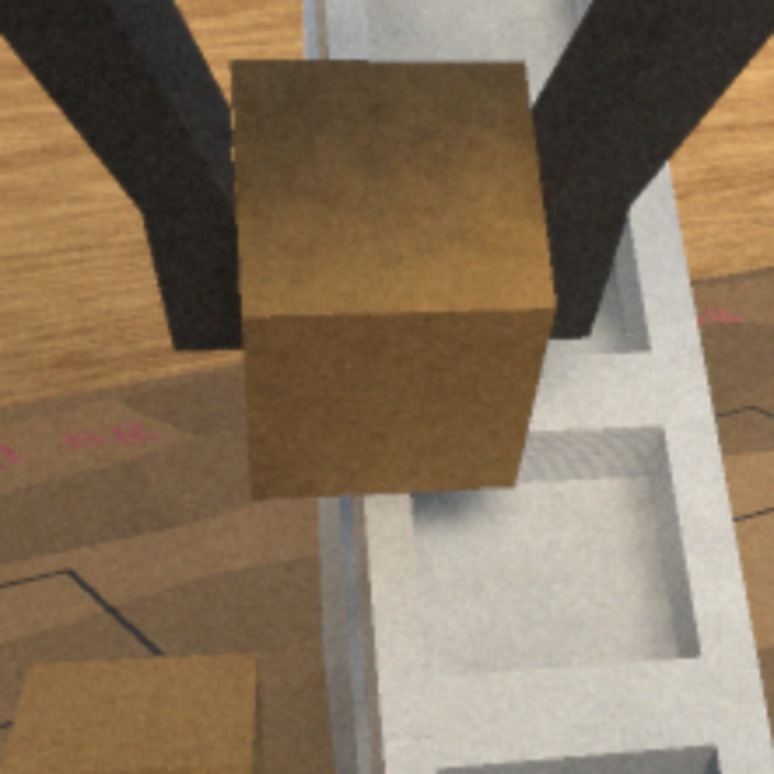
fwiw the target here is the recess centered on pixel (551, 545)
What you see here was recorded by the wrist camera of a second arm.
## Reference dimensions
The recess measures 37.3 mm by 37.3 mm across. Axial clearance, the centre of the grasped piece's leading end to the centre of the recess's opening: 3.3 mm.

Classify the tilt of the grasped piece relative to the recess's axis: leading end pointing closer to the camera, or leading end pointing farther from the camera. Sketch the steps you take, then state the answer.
Leading end at (376, 379)
30 mm back along its center line: (384, 269)
If it were straight, that would be at (382, 254)
The difference has a component of 14.1 px closer to the camera
At about 6.32 px/mm, that's 14.1 / 6.32 = 2.2 mm
Its tail end leans asin(2.2 / 30) = 4° that way, so its leading end points farther from the camera
Final answer: Farther
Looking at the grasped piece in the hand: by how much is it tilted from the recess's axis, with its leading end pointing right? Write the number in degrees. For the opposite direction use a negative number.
-1
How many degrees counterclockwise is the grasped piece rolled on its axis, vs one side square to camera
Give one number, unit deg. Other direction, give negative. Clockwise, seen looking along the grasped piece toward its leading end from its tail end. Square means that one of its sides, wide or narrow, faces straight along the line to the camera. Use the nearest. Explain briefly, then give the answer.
Across its leading end, its midline runs from (245, 384) to (503, 375)
Square to the camera, that would run from (245, 369) to (503, 389)
So it's rolled about 8° counterclockwise
Final answer: 8
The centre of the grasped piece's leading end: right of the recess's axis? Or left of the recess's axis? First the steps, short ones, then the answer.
Leading end at (376, 379), recess at (551, 545)
Gap along the axis ≈ 3.3 mm
Pushed straight in, it lands at (375, 391)
Its miss has a component of 193.2 px left
Scale that way ≈ 7.18 px/mm
Offset = 193.2 / 7.18 = 26.9 mm
Final answer: Left
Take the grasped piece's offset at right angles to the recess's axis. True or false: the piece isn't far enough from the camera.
False
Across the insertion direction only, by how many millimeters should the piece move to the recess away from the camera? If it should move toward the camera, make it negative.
-21.5 mm
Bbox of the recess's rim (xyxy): [405, 425, 701, 677]
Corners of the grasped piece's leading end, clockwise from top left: (239, 273), (491, 268), (515, 487), (250, 500)
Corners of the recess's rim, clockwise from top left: (405, 436), (663, 425), (701, 657), (427, 677)
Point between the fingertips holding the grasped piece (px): (382, 294)
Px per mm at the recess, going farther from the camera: 6.3
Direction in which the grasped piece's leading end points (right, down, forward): [-0.22, 0.44, 0.87]
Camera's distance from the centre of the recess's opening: 28.0 cm
